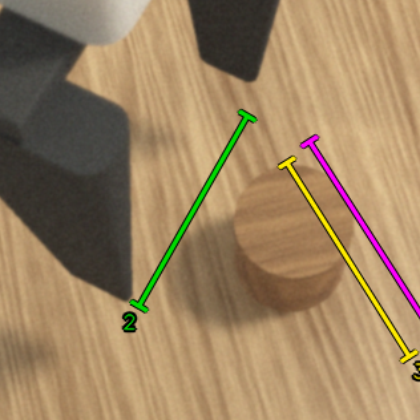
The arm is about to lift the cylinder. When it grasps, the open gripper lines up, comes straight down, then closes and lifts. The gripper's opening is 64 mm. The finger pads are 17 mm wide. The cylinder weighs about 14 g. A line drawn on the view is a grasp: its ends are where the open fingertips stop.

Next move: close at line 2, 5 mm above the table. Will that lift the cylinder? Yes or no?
No
